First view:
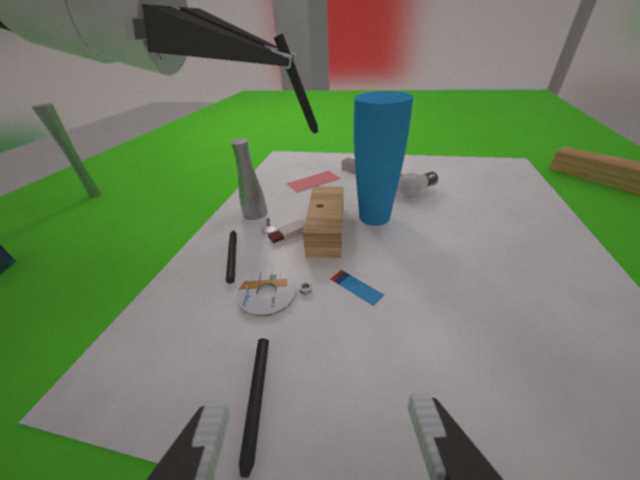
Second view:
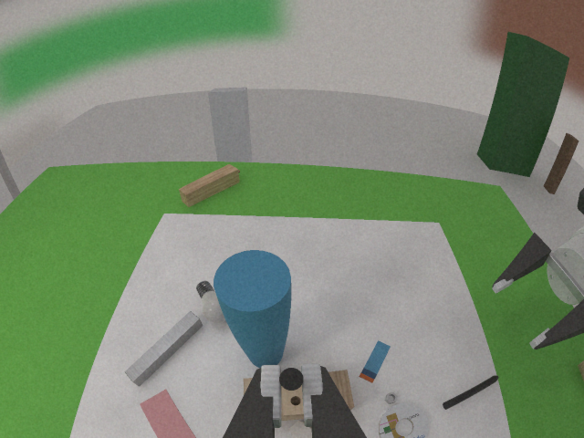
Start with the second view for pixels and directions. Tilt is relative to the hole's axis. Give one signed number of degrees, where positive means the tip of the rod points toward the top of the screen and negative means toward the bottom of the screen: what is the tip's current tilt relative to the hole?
19
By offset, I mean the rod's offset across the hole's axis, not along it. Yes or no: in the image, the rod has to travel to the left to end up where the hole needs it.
No
